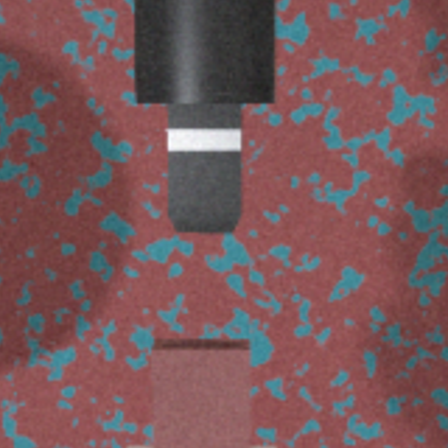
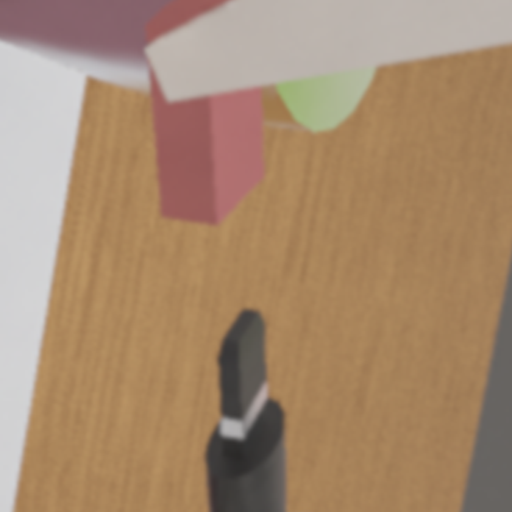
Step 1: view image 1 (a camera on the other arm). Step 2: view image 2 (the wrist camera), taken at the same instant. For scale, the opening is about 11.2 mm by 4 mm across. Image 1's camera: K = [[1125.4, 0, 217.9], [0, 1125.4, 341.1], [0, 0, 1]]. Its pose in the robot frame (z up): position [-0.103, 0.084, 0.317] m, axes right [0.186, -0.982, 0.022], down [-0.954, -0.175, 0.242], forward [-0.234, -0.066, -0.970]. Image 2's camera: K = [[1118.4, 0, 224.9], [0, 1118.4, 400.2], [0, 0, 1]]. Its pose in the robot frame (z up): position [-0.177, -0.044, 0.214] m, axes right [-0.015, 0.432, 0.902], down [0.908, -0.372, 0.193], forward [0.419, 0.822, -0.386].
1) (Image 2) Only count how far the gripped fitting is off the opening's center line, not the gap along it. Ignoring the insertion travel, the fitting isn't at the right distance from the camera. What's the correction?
Move it farther from the camera.
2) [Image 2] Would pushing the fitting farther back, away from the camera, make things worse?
No
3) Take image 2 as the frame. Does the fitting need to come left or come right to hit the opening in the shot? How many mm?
Left, 2.6 mm
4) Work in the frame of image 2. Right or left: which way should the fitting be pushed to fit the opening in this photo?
It should be pushed to the left.
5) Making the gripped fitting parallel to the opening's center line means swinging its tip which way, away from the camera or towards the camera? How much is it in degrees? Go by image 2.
0°
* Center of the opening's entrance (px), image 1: (201, 343)
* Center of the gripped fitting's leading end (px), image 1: (205, 232)
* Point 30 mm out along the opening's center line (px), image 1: (200, 138)
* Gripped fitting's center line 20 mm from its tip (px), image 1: (204, 87)
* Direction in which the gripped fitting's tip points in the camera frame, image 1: [0.00, 0.98, 0.22]
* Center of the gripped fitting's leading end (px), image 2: (241, 324)
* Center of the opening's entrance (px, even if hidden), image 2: (214, 196)
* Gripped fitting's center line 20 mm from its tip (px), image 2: (246, 448)
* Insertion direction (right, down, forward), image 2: [-0.04, -0.82, -0.57]
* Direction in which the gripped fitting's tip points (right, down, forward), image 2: [-0.04, -0.82, -0.57]
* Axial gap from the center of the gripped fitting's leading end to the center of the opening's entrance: 17.0 mm
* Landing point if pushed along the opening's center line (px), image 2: (236, 202)
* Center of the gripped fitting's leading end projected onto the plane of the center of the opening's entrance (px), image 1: (205, 348)
